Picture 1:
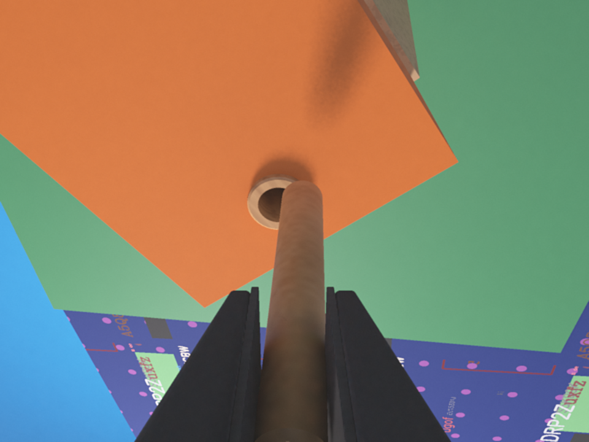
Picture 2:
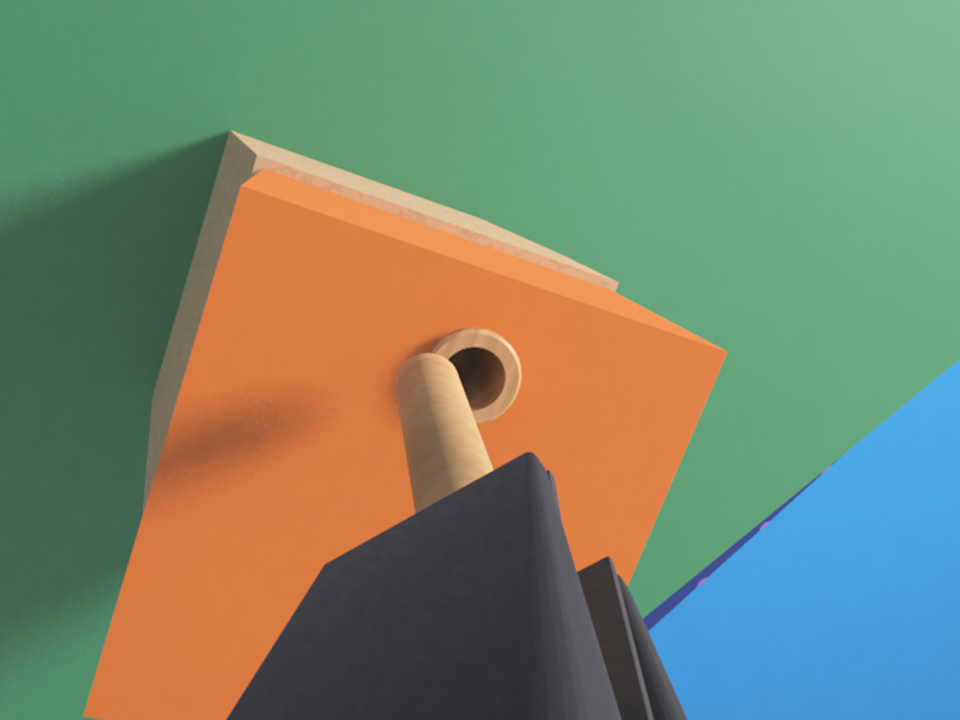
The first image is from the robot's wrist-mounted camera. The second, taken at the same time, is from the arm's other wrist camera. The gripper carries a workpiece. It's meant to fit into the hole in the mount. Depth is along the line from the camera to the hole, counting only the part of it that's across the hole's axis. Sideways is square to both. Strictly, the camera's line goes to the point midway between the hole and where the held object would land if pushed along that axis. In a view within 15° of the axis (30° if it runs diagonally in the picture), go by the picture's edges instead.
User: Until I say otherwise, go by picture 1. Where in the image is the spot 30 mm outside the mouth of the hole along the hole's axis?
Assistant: (274, 318)
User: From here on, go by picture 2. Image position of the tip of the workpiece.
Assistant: (426, 380)
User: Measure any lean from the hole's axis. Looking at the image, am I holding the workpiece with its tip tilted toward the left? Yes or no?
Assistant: No
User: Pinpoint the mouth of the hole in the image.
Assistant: (473, 379)
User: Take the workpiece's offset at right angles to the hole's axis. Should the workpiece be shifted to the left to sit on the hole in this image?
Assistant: No
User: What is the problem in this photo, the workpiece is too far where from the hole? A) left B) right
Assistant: A
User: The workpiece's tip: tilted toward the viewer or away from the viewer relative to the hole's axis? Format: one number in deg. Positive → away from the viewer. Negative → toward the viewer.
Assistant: -3
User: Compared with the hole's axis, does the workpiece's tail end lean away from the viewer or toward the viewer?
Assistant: Away
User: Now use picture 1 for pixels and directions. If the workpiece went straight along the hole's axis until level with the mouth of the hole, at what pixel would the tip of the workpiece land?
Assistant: (302, 185)
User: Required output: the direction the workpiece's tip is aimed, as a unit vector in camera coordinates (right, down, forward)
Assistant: [0.04, -0.52, 0.86]
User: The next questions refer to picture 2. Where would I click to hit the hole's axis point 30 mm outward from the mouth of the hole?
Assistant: (535, 475)
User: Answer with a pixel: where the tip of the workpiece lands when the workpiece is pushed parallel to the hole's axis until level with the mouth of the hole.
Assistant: (421, 371)
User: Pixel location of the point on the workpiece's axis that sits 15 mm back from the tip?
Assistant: (440, 434)
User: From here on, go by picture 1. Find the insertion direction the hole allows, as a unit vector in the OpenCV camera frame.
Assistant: [0.00, -0.58, 0.82]
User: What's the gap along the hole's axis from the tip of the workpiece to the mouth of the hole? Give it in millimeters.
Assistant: 4 mm
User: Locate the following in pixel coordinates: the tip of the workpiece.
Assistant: (302, 196)
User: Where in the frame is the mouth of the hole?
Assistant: (278, 205)
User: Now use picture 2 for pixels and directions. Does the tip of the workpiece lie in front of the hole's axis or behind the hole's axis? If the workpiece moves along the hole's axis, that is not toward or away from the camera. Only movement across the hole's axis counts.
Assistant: In front
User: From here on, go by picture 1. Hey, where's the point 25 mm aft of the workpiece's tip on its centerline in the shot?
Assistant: (298, 281)
